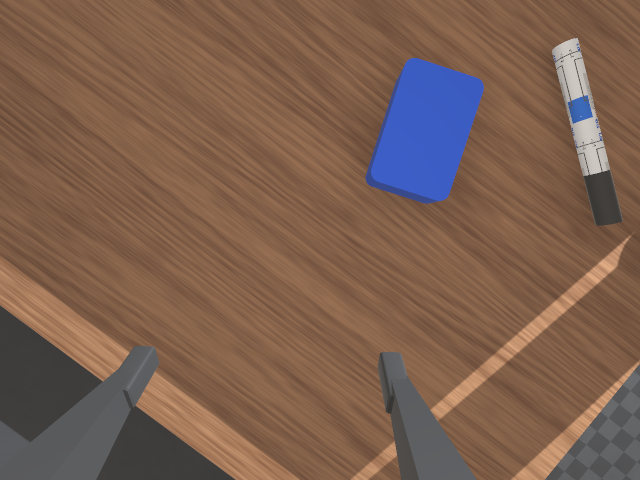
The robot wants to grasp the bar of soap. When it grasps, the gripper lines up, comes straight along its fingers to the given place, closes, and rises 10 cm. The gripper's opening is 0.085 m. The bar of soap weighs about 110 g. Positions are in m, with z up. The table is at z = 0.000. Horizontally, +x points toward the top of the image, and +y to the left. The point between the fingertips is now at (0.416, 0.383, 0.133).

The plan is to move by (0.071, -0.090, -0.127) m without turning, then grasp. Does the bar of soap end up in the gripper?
No.

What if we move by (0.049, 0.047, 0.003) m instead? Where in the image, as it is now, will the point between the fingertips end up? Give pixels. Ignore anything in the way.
(139, 230)

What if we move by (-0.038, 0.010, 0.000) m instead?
(242, 453)

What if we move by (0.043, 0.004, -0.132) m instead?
(288, 236)

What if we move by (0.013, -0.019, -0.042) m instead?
(317, 300)
